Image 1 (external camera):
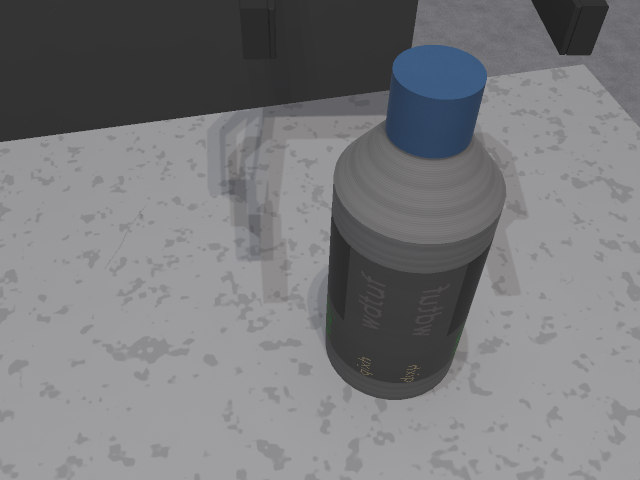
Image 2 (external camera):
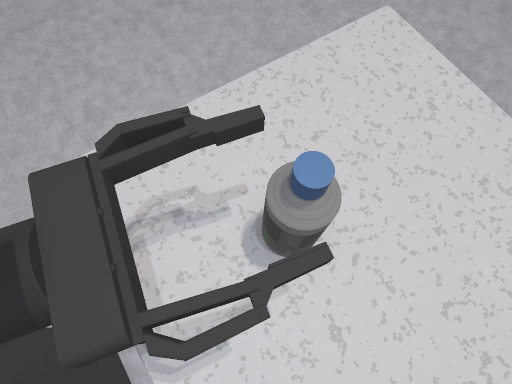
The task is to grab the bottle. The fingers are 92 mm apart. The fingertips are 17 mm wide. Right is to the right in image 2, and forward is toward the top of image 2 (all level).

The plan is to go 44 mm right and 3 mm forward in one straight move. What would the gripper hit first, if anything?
Nothing
